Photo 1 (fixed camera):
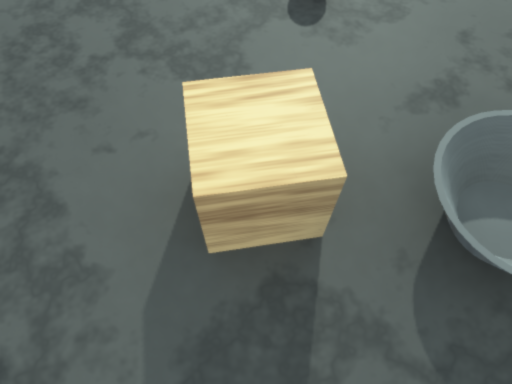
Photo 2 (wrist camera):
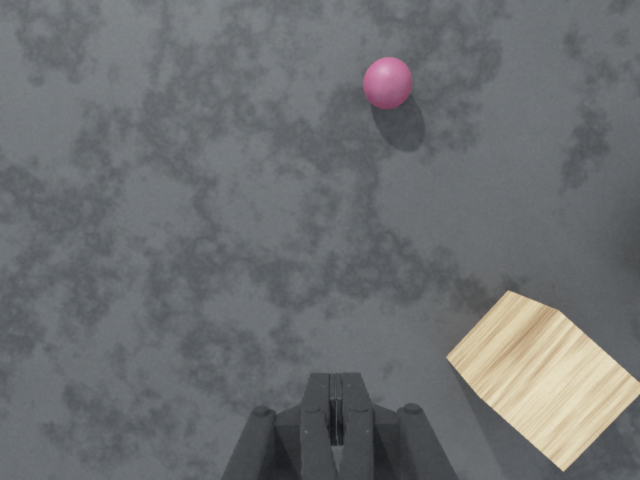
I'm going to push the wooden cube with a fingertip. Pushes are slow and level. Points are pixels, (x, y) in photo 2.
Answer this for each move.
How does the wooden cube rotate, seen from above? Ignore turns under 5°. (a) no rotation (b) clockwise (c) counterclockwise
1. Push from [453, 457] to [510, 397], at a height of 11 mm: c
